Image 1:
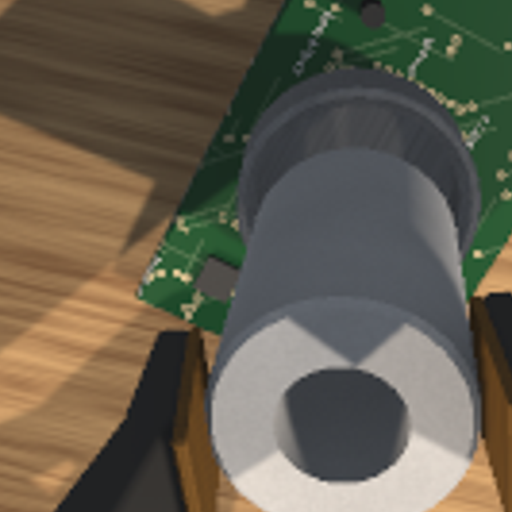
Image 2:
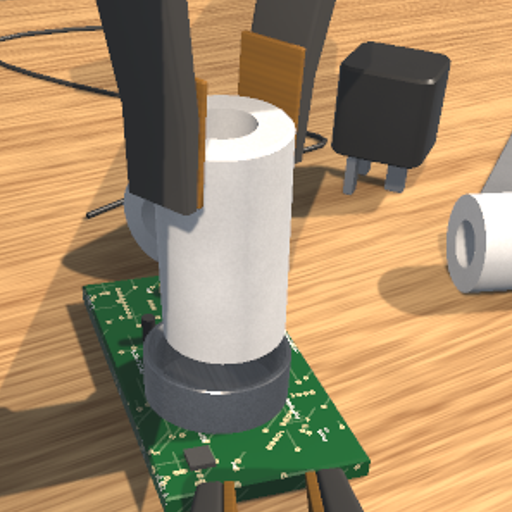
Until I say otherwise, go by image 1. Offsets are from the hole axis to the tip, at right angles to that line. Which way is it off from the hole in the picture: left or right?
Left
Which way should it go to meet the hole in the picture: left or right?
Right
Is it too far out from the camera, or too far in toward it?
Too far out from the camera, 3.2 mm.
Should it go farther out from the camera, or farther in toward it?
Farther in toward the camera, 3.2 mm.
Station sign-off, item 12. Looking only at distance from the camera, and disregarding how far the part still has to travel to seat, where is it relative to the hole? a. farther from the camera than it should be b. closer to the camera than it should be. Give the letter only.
a
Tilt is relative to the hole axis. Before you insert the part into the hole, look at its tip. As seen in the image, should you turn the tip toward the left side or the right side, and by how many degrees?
The left side, 3 degrees
